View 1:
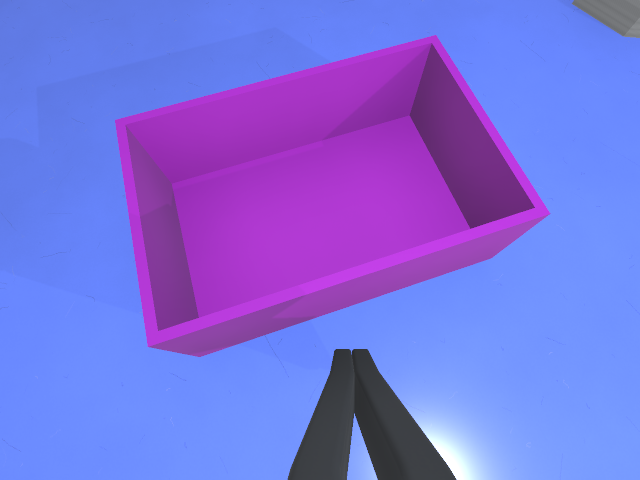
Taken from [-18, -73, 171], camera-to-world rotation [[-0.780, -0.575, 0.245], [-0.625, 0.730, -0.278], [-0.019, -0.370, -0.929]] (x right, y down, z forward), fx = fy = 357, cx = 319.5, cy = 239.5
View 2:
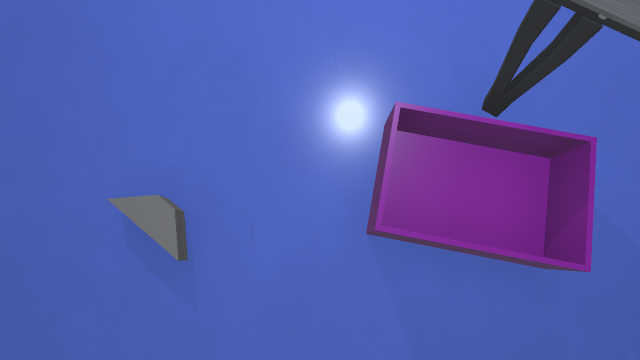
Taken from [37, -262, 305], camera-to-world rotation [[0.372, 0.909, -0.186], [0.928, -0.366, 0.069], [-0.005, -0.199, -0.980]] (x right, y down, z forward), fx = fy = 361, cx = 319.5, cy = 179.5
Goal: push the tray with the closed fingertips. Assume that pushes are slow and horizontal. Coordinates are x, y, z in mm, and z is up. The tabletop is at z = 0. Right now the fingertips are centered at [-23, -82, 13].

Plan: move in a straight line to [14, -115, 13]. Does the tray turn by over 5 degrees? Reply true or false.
false

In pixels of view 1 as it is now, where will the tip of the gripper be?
[330, 259]

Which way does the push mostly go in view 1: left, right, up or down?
up
